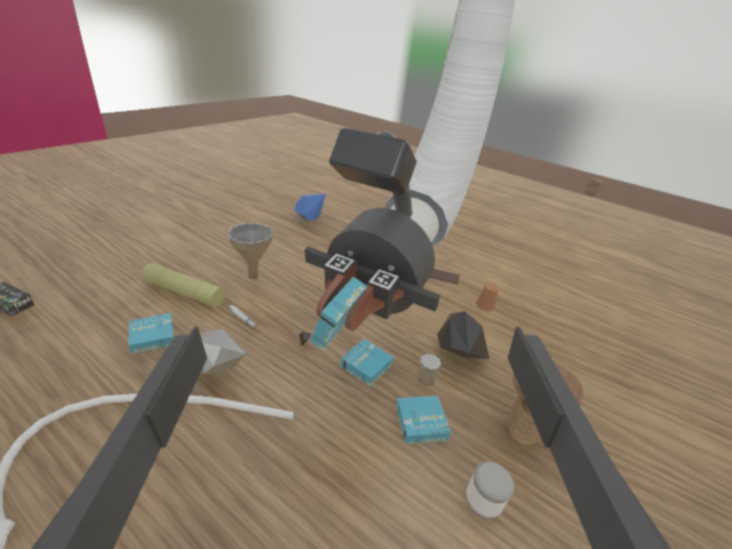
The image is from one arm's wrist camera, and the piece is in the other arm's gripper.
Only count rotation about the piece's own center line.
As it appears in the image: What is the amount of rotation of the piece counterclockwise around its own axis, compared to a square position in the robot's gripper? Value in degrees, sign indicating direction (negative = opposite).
-19
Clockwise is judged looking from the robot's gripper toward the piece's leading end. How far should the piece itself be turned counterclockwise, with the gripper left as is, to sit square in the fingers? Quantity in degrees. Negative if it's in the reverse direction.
-19
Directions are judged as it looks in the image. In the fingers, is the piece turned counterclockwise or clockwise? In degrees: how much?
Clockwise, 19°
